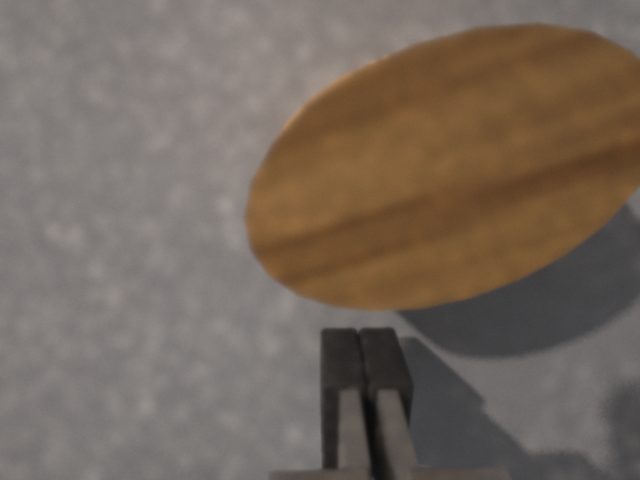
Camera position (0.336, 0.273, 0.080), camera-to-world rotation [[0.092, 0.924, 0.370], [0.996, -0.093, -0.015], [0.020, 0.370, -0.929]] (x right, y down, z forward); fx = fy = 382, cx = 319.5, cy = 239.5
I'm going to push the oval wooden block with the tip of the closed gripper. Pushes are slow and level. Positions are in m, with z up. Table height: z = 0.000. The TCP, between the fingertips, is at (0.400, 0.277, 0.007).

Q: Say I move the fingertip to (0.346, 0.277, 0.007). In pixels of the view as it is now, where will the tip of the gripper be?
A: (340, 141)

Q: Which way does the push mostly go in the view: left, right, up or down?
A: up

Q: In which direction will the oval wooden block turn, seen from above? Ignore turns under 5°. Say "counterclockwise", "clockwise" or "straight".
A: clockwise
